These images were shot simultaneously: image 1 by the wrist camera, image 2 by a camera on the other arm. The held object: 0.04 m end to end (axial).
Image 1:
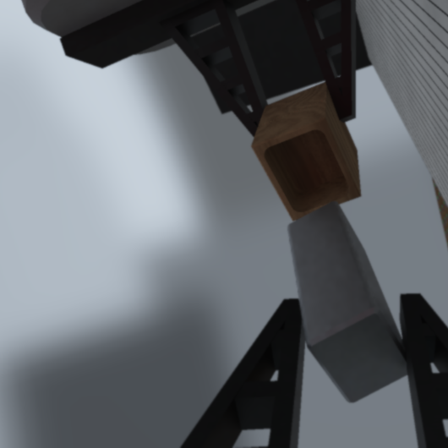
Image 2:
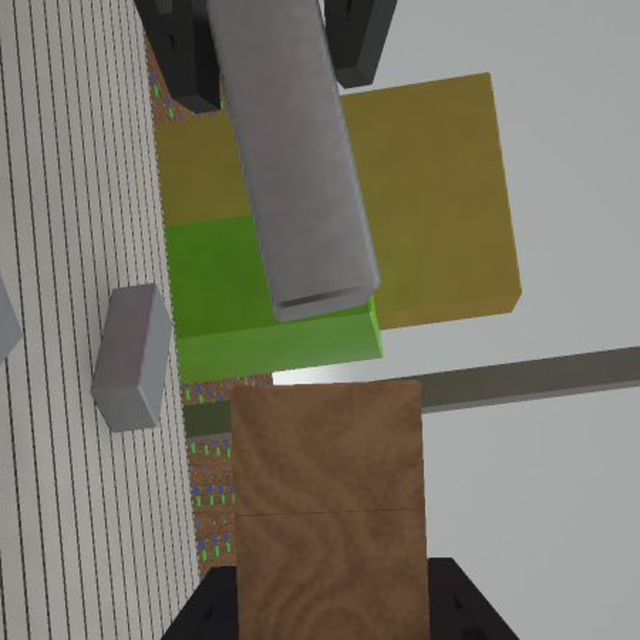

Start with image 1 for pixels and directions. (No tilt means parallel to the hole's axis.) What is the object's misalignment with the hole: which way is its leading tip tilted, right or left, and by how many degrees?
Left, 9 degrees
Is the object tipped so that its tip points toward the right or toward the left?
Its tip points toward the left.
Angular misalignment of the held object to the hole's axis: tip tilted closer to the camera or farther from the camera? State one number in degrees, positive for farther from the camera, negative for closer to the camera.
5
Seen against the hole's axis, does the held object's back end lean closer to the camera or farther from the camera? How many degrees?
Closer, 5 degrees
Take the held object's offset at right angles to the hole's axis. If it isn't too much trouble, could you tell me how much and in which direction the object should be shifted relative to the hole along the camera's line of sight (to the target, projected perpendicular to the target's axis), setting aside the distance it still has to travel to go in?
12 mm toward the camera
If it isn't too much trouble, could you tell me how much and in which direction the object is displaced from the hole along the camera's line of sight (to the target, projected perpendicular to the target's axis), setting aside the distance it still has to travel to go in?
12 mm away from the camera
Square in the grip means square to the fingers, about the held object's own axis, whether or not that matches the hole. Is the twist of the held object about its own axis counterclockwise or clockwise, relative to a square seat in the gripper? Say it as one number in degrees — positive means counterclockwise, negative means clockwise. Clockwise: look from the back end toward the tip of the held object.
24
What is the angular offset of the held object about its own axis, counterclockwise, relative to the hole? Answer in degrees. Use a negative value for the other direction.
3
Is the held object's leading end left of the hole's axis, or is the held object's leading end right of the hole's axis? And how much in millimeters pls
Right, 5 mm
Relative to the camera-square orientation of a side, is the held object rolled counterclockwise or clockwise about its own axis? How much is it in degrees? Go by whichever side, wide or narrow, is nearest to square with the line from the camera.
Counterclockwise, 12 degrees
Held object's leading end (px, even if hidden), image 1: x=326, y=238
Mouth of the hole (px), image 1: x=307, y=172
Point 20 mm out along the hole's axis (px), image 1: x=303, y=217
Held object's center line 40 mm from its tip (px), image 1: x=362, y=358
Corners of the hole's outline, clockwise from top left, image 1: x=260, y=150, x=321, y=126, x=352, y=194, x=295, y=214
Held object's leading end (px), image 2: x=325, y=306
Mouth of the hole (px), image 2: x=325, y=386
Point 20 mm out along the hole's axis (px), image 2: x=318, y=206
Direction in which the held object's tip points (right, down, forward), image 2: [0.22, 0.98, 0.01]
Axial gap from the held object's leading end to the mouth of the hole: 10 mm
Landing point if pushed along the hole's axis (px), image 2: x=329, y=388
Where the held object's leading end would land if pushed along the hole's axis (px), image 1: x=327, y=215
